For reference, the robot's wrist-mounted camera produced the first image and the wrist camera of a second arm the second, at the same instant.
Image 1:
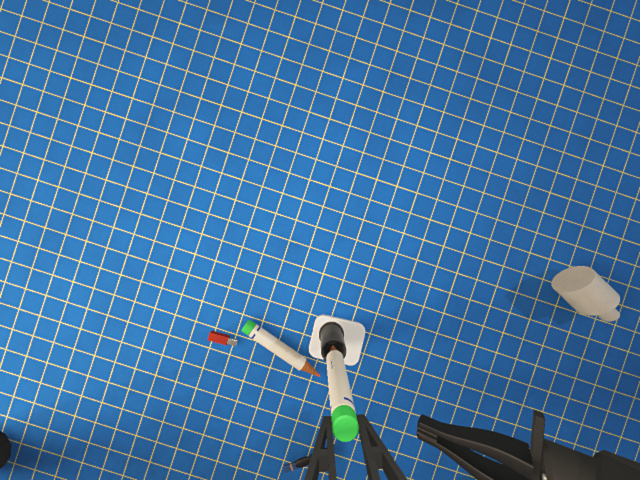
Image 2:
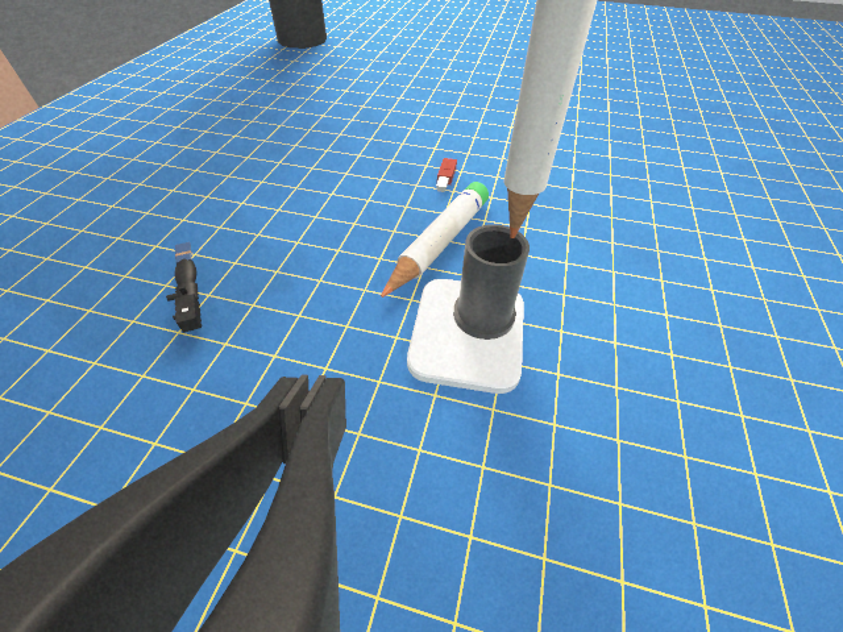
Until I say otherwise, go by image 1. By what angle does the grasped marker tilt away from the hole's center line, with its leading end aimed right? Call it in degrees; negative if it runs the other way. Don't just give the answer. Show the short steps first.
Leading end at [332, 346]
50 mm back along its center line: [336, 372]
If it were straight, that would be at [336, 372]
The difference has a component of 0.4 px right
At about 1.2 px/mm, that's 0.4 / 1.2 = 0.3 mm
Its rear end leans asin(0.3 / 50) = 0° that way
So: 0

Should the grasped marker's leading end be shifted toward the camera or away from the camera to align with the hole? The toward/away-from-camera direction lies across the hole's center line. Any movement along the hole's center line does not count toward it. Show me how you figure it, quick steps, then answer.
Image 1: leading end at [332, 346], hole at [333, 351]
Image 2: leading end at [512, 237], hole at [497, 244]
Let g be the gap along the axis, d the offset away from image 1's camera, and s the offset to the right in image 1
s ≈ -0.1 mm
In image 1 it looks -4.5 mm out along the axis: 0.42 g + 0.91 d = -4.5
In image 2 it looks 3.8 mm out along the axis: 0.77 g - 0.26 d - 0.58 s = 3.8
Solving: g = 2.8 mm, d = -6.2 mm
So: away

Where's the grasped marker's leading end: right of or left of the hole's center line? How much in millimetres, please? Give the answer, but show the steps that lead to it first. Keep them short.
Leading end at [332, 346], hole at [333, 351]
Gap along the axis ≈ 2.7 mm
Pushed straight in, it lands at [332, 345]
Its miss has a component of 0.1 px left
Scale that way ≈ 0.96 px/mm
Offset = 0.1 / 0.96 = 0.1 mm
So: left, 0.1 mm

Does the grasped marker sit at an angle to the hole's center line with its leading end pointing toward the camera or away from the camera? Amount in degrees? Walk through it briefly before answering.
If it were straight, the grasped marker would be seen about 24° from end-on
It's seen about 24° from end-on
Its rear end leans 24 - 24 = 0°
So: 0 degrees
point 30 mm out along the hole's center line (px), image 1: [335, 365]
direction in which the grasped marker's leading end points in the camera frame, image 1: [-0.01, -0.01, 1.00]
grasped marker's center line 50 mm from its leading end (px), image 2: [539, 118]
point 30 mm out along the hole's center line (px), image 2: [509, 181]
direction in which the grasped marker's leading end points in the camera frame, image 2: [-0.01, 0.64, 0.77]
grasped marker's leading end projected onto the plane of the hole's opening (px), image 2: [511, 242]

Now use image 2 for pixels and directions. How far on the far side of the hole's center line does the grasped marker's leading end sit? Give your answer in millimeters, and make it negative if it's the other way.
2.8

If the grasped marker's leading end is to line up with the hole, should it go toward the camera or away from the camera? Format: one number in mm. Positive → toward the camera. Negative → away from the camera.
2.8

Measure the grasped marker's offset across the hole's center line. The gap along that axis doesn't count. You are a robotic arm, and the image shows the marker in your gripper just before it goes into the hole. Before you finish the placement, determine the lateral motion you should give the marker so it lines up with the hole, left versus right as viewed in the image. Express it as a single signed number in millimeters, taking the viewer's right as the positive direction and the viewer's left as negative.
-5.6 mm
